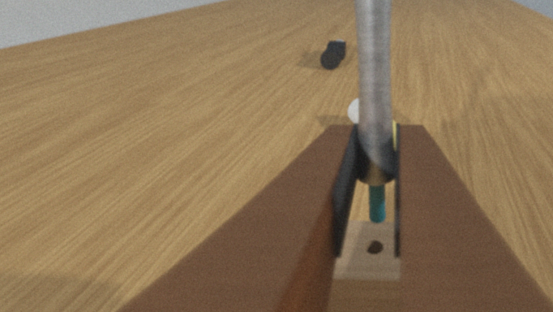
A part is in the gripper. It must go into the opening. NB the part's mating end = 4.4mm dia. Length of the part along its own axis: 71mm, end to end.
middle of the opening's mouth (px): [374, 247]
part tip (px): [377, 218]
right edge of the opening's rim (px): [383, 247]
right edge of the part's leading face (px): [385, 218]
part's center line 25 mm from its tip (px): [375, 130]
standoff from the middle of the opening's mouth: 9 mm
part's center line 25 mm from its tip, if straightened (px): [382, 133]
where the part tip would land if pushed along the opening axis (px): [375, 243]
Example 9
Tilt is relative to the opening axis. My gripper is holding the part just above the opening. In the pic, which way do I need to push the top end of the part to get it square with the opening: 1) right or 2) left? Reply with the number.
1
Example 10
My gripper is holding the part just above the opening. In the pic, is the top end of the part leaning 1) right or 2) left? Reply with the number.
2
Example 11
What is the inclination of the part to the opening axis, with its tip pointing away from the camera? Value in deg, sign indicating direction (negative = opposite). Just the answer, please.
-4
